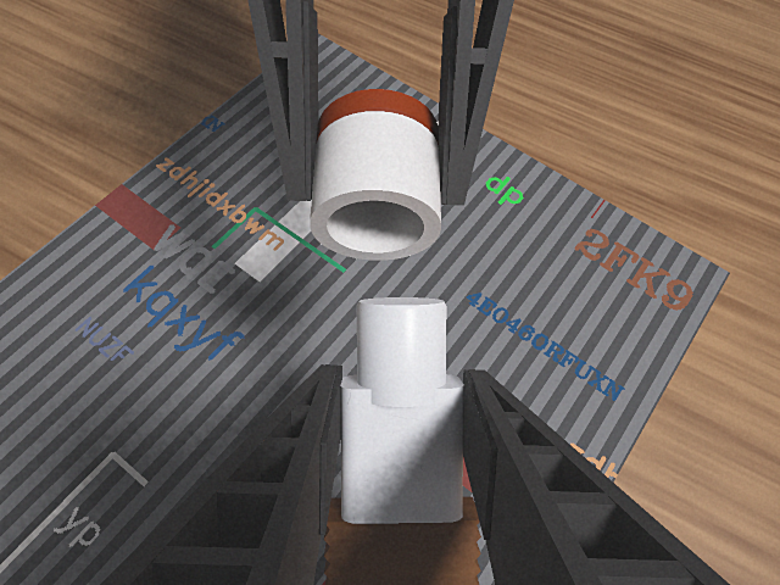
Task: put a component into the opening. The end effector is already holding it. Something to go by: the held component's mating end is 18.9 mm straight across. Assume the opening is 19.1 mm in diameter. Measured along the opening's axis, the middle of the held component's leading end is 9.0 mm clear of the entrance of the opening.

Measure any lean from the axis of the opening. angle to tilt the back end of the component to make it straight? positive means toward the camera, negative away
+31°
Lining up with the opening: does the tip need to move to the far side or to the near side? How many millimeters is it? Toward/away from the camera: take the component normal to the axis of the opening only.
14.0 mm to the near side
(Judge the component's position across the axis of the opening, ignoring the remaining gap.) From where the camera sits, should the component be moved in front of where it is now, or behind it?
in front
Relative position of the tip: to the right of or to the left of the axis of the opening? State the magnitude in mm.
5.4 mm right
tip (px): (401, 301)
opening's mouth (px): (375, 228)
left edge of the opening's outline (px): (327, 227)
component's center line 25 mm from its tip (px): (401, 417)
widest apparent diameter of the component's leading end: 85 px
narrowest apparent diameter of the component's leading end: 8 px
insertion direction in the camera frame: [0.01, -0.90, 0.44]
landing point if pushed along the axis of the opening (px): (401, 263)
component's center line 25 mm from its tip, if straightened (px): (401, 418)
